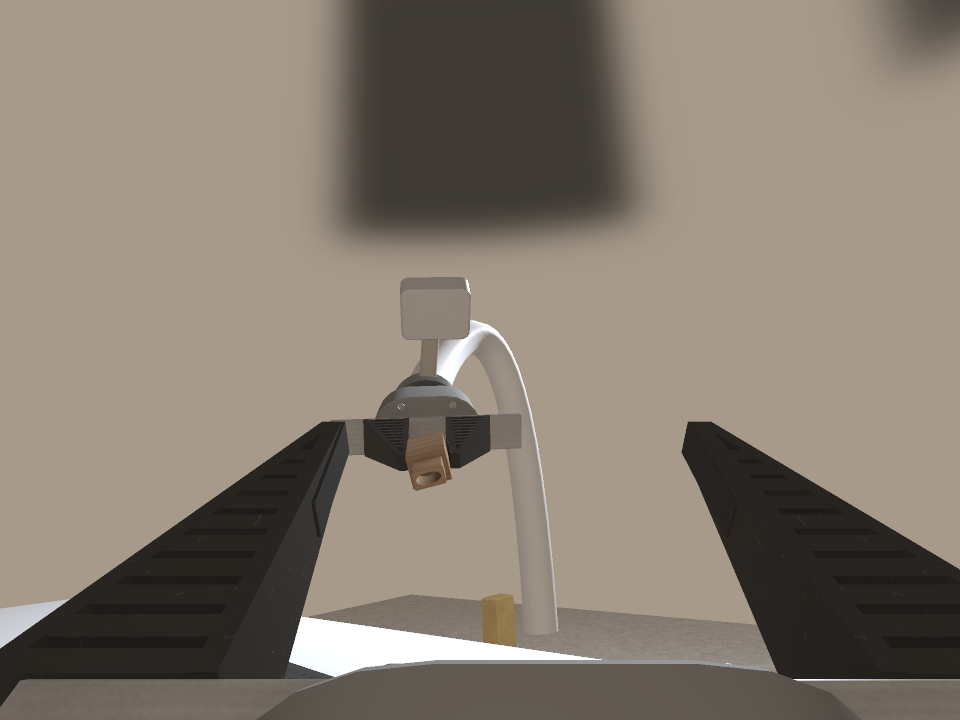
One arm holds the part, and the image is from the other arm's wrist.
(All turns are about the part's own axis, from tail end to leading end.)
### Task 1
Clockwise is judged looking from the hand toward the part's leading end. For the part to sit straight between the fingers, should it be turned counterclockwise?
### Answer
yes
